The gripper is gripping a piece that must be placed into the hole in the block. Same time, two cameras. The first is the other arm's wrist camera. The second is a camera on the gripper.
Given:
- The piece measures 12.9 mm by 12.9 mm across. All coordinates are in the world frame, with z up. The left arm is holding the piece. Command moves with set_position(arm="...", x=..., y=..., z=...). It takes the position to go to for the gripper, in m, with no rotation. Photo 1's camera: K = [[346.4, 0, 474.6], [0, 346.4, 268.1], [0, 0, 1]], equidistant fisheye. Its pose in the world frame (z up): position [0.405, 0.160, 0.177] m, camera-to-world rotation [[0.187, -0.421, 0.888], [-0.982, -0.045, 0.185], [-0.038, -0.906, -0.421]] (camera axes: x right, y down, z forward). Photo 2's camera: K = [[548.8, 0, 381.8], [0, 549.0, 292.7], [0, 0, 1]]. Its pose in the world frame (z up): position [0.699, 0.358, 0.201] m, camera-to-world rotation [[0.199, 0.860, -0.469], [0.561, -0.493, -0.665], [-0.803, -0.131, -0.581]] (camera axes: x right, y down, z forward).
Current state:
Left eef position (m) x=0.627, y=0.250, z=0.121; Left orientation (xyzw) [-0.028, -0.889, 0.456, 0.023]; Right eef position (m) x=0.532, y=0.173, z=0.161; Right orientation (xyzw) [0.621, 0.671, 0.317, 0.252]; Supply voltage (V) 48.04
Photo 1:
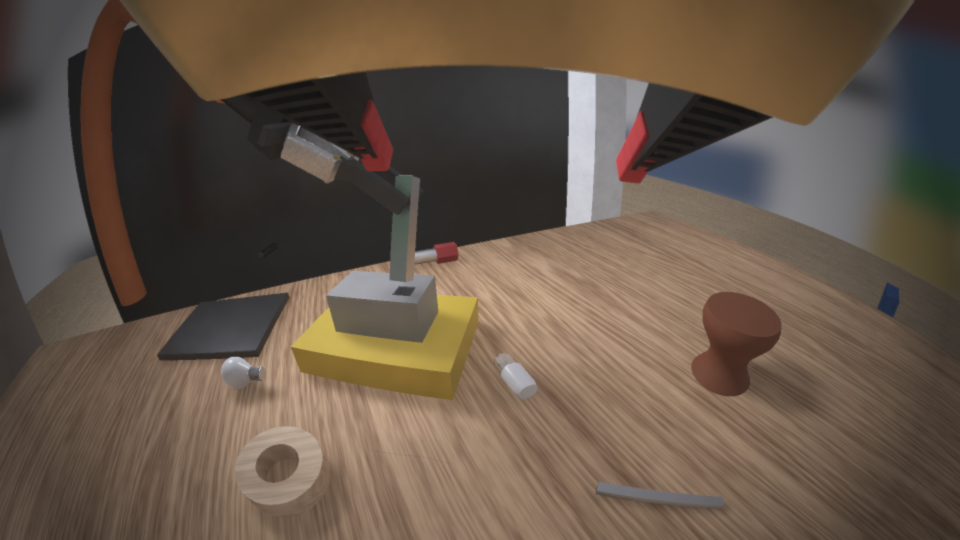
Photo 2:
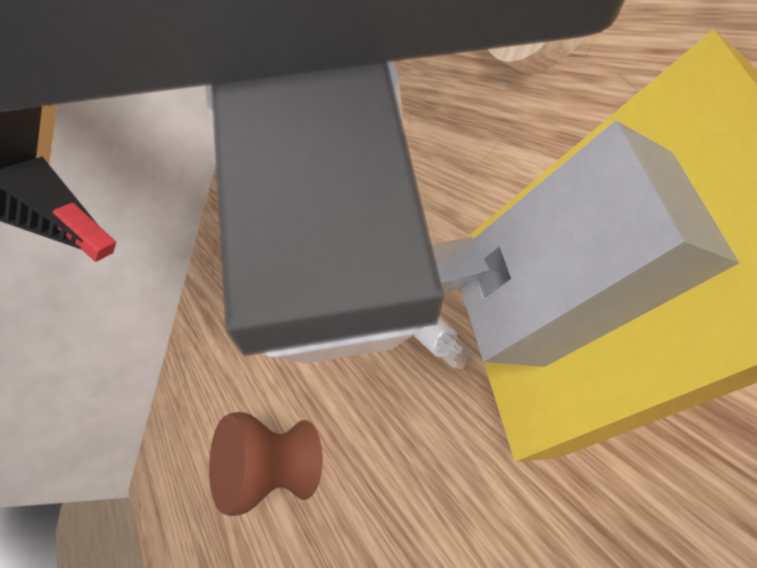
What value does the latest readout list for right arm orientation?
[0.621, 0.671, 0.317, 0.252]
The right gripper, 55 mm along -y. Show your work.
Now at x=0.532, y=0.173, z=0.161
Move by x=0.000, y=-0.055, z=0.000
x: 0.532 + 0.000 = 0.532
y: 0.173 - 0.055 = 0.118
z: 0.161 + 0.000 = 0.161
=> set_position(arm="right", x=0.532, y=0.118, z=0.161)
